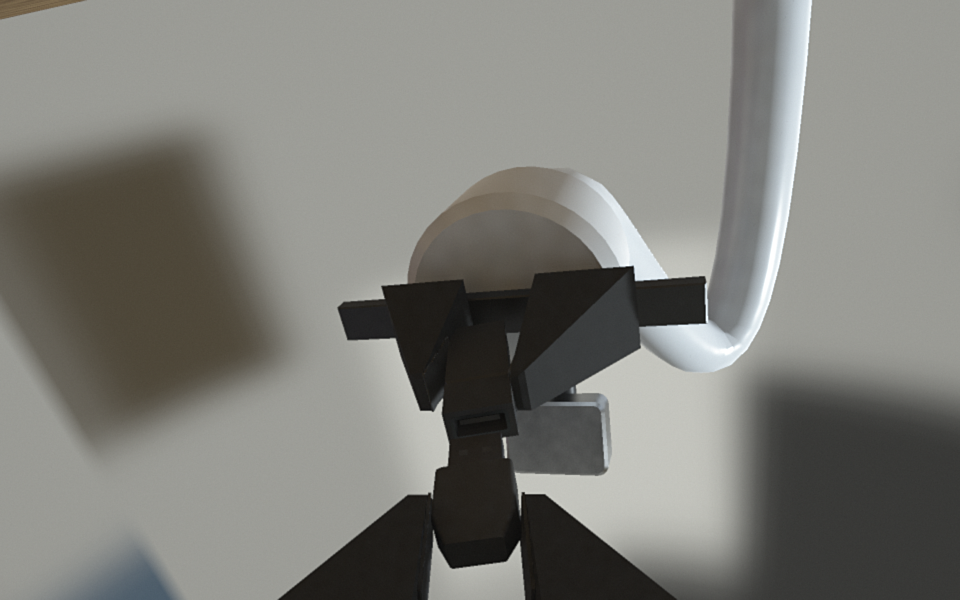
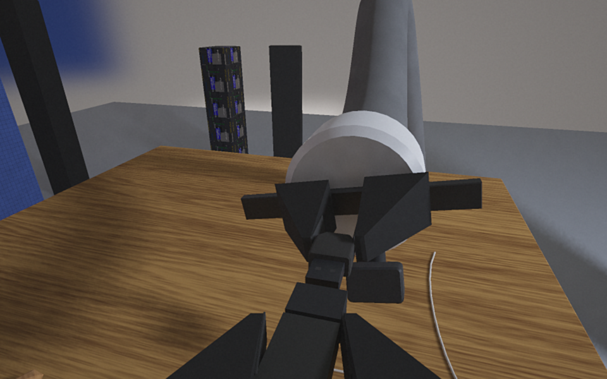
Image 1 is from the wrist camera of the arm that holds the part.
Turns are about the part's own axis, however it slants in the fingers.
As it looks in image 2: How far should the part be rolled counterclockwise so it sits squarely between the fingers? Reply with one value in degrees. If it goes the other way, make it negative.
10
